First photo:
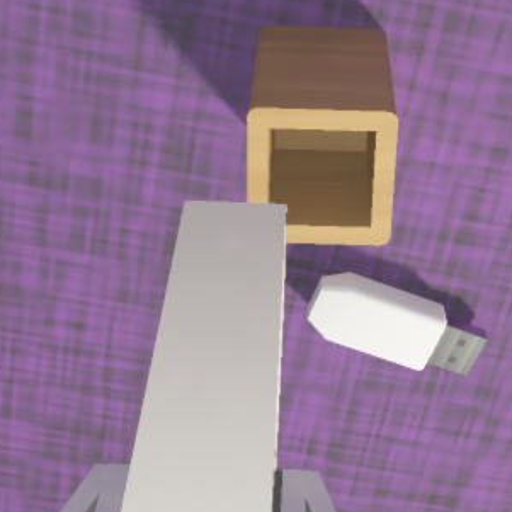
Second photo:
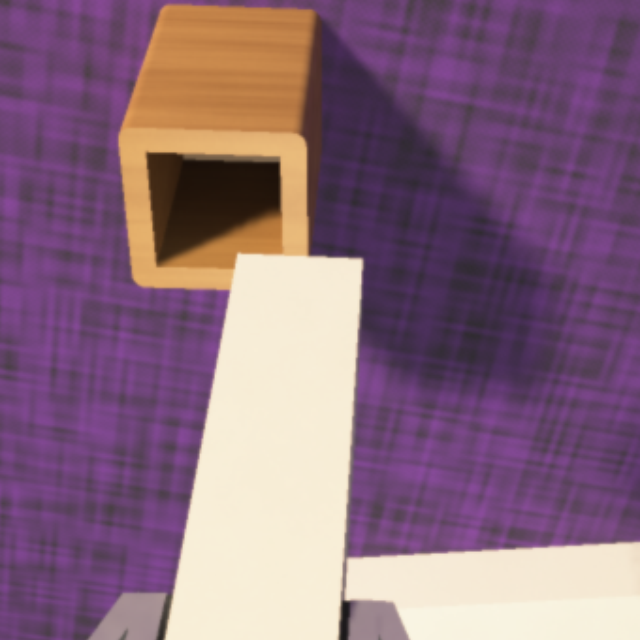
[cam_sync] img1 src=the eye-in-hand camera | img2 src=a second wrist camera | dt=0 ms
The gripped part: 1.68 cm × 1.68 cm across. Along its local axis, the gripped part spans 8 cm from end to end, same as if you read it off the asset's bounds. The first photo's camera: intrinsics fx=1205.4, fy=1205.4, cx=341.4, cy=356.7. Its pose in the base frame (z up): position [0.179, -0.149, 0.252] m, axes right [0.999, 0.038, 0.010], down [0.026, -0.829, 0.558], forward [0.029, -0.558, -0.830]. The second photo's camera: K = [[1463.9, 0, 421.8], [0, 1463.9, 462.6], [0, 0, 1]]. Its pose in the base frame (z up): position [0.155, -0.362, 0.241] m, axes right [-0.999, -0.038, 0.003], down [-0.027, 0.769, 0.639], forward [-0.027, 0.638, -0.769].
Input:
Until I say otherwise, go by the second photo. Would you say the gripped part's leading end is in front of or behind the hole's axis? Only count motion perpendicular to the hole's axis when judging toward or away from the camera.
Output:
in front
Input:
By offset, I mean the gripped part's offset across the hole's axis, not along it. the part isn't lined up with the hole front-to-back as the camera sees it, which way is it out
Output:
forward, toward the camera
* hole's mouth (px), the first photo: (320, 179)
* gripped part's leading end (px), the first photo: (235, 246)
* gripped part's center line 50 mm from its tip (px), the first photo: (214, 423)
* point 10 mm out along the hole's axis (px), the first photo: (320, 203)
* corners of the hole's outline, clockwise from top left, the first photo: (268, 127), (376, 131), (371, 227), (267, 224)
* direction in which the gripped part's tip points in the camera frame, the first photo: [-0.02, -0.56, 0.83]
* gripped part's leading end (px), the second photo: (300, 308)
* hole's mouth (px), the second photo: (216, 213)
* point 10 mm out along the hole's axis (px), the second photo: (209, 247)
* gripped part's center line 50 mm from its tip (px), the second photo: (270, 556)
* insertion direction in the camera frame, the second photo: [0.00, -0.64, 0.77]
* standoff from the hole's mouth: 26.1 mm
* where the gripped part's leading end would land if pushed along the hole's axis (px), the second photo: (310, 212)
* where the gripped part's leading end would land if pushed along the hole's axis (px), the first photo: (244, 179)
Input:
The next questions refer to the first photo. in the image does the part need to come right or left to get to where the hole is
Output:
right
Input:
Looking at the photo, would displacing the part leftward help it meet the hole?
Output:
No
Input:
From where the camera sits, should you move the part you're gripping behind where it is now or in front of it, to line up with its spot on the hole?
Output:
In front
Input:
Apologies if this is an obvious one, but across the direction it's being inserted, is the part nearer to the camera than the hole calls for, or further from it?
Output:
further
